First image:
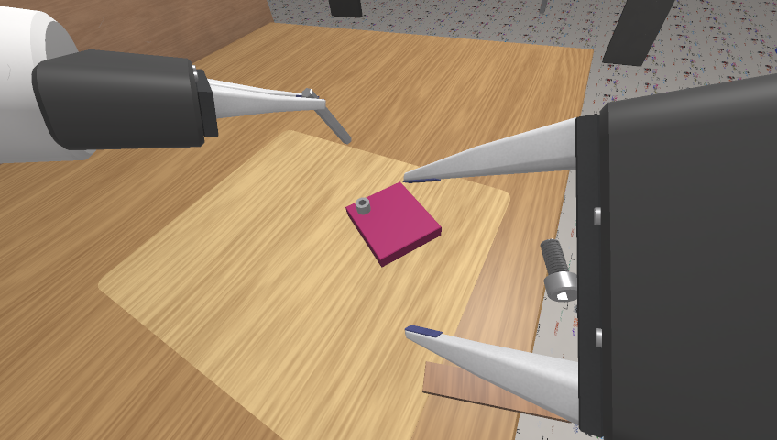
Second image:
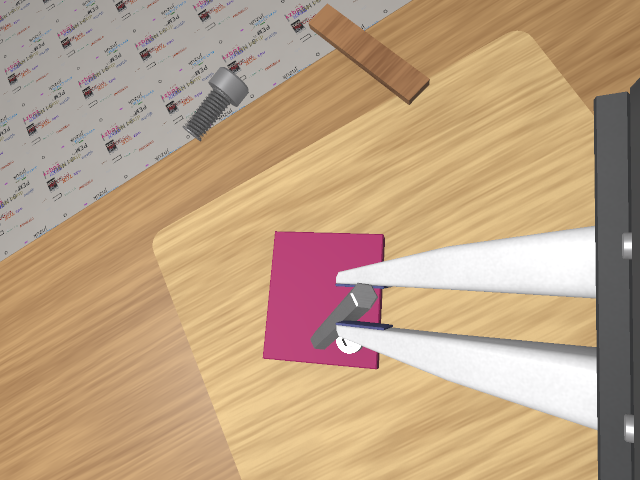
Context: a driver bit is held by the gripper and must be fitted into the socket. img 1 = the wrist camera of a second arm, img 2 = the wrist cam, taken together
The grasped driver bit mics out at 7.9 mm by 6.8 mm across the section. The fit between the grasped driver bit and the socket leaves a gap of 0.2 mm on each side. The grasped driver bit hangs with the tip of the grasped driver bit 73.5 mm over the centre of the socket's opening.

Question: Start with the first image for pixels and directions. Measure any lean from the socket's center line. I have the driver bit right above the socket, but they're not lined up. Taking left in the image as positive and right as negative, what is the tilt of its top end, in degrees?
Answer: 18°

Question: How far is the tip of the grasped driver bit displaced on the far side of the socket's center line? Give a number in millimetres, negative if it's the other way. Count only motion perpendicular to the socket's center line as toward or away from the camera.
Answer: 0.7

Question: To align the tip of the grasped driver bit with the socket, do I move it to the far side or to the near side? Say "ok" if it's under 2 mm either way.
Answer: ok

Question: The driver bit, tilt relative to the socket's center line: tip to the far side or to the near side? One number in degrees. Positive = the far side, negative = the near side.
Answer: 20

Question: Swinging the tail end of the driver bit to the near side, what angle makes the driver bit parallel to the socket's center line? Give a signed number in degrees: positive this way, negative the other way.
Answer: -20
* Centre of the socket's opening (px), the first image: (362, 202)
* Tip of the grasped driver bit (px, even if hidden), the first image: (347, 140)
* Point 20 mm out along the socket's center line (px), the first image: (358, 188)
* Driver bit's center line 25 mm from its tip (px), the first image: (333, 123)
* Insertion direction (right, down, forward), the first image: [0.09, 0.66, 0.75]
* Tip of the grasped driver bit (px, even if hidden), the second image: (319, 340)
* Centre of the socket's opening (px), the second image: (349, 339)
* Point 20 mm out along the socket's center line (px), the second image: (343, 339)
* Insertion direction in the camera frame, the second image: [0.22, 0.21, 0.95]
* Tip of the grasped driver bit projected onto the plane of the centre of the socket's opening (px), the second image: (348, 341)
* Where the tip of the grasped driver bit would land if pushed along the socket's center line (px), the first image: (362, 202)
